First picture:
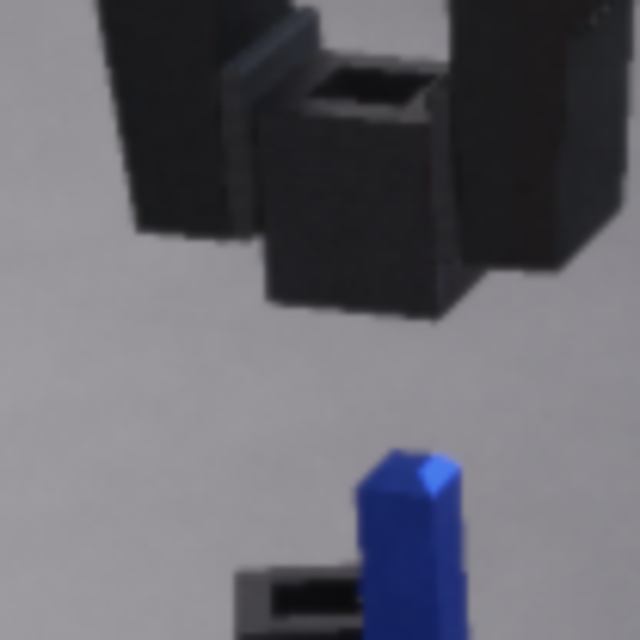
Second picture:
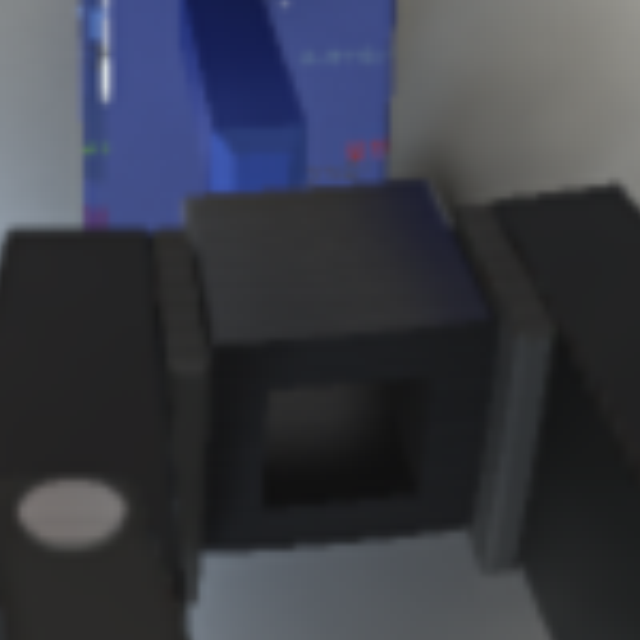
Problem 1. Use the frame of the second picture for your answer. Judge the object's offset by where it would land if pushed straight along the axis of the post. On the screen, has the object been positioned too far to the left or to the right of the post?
It has been positioned too far to the right.
